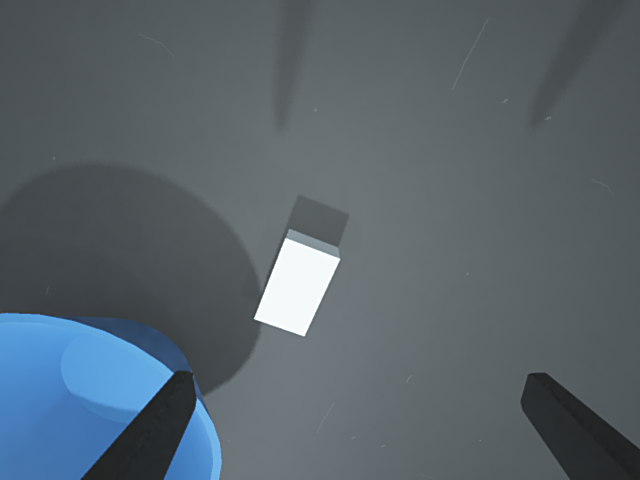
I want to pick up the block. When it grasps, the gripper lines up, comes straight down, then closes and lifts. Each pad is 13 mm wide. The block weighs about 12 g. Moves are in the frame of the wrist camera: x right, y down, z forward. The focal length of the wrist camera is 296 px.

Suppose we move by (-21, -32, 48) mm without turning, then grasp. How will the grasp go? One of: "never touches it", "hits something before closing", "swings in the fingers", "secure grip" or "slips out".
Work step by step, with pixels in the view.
Open fingertips: (193, 260) and (402, 261)
Their height above the table: 7 mm
Way in: clear.
The fingers overlap it by 6 mm from their tips.
Width at the pads: 28 mm
Once gripped, the pads press on it head-on.
Weight: about 12 g
Center of mass: (296, 282), 12 mm horizontally from the middle of where it's gripped
The pads can hold that.
Answer: secure grip
